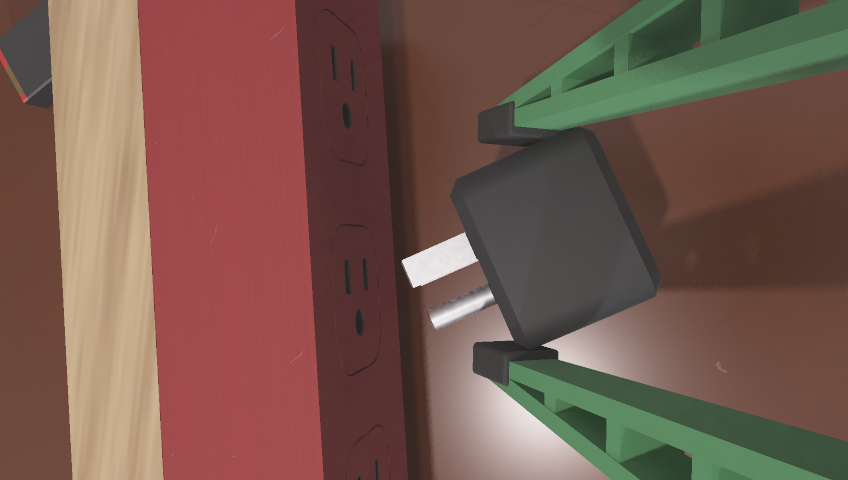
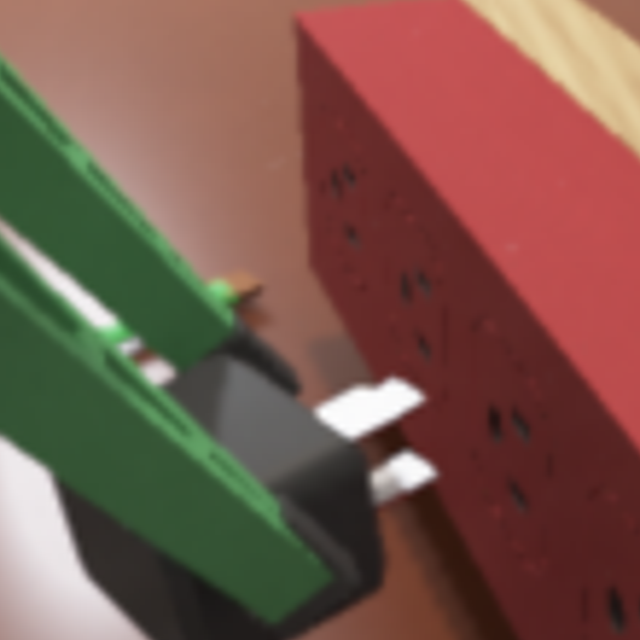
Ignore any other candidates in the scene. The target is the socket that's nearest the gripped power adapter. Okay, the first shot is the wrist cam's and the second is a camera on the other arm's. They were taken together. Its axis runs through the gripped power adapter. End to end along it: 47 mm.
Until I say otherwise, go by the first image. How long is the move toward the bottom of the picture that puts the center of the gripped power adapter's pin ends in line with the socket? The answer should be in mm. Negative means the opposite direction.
-0.4
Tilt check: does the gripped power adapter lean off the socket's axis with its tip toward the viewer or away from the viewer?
Toward
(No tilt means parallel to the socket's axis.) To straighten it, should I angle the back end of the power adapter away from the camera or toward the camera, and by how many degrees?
Toward the camera, 6 degrees
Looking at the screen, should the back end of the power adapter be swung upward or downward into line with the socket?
downward
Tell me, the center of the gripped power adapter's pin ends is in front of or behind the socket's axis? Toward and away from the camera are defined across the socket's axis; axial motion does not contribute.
In front
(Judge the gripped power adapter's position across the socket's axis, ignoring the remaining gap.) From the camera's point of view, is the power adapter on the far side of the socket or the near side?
The near side
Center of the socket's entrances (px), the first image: (358, 297)
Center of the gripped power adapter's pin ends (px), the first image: (419, 295)
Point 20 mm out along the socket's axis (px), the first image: (441, 292)
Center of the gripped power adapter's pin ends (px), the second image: (396, 416)
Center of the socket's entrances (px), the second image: (507, 443)
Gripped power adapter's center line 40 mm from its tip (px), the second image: (159, 543)
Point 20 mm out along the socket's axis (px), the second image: (377, 466)
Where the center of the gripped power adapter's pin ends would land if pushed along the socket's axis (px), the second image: (508, 398)
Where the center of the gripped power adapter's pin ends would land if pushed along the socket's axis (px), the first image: (346, 299)
